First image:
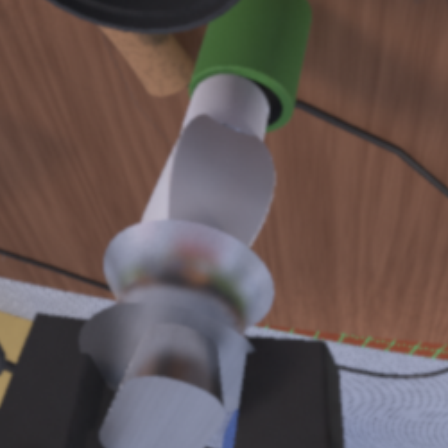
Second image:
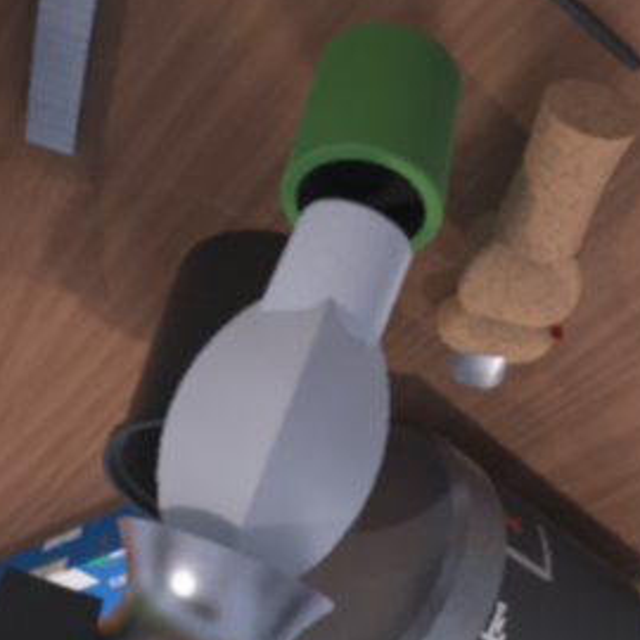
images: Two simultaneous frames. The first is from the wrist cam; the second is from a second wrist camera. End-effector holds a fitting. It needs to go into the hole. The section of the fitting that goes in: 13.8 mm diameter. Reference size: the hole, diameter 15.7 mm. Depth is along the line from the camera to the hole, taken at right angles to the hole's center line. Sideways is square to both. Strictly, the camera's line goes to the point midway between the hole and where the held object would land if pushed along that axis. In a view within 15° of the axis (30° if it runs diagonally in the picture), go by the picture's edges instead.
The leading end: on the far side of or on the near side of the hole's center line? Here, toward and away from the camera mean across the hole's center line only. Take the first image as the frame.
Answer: Near side
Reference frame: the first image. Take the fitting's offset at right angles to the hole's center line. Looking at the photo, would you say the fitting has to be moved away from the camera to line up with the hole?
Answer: Yes
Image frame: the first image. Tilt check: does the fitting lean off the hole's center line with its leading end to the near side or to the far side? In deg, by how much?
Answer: 17° to the far side
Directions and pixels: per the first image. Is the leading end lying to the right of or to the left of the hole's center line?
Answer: Left
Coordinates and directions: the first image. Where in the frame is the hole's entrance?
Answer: (240, 103)
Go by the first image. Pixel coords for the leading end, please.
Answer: (230, 105)
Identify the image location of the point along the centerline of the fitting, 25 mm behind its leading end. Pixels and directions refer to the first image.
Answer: (206, 201)
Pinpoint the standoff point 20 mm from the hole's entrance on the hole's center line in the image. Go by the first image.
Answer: (218, 198)
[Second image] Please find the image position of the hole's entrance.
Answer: (360, 207)
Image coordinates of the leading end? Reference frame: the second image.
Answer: (357, 233)
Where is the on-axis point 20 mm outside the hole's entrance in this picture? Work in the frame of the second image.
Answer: (332, 344)
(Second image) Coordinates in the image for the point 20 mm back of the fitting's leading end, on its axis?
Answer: (295, 383)
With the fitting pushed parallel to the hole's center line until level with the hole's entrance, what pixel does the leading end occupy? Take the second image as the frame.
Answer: (360, 220)
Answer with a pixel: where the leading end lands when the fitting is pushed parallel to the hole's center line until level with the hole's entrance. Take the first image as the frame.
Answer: (232, 95)
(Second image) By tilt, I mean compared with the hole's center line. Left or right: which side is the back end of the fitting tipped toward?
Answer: Left
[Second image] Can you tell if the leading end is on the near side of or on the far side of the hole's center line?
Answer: Far side
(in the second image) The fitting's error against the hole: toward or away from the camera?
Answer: Away
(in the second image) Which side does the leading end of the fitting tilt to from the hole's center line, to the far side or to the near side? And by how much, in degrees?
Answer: 14° to the near side
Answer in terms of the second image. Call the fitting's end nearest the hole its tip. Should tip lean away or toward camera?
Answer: away
